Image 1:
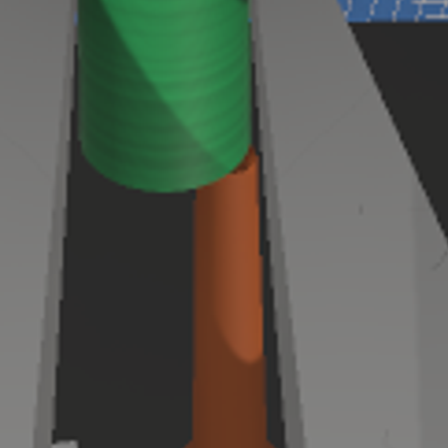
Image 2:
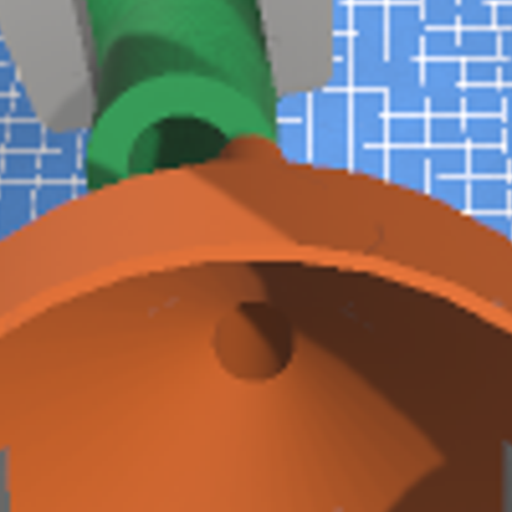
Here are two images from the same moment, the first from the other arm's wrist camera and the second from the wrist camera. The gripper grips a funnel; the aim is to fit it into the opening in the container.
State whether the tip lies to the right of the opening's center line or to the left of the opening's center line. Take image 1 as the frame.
right
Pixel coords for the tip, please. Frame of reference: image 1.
x=226, y=155
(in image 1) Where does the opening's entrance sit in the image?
x=165, y=134
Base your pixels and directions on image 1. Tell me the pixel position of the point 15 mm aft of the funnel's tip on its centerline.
x=228, y=310
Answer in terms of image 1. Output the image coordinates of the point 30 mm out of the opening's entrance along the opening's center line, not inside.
x=168, y=436
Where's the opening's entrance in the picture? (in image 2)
x=182, y=169
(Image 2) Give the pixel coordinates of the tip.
x=251, y=169
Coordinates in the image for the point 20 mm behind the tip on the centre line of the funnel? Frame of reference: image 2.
x=253, y=282
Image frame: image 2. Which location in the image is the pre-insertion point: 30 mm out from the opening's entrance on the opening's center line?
x=170, y=360
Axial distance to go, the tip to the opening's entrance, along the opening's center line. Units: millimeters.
2 mm
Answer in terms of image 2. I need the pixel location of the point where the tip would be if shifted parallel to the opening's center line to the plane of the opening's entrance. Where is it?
x=251, y=158
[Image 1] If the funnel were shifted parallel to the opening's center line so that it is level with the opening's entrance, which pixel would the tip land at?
x=225, y=134
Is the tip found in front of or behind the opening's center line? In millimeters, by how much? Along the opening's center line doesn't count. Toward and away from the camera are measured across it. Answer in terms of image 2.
1 mm in front
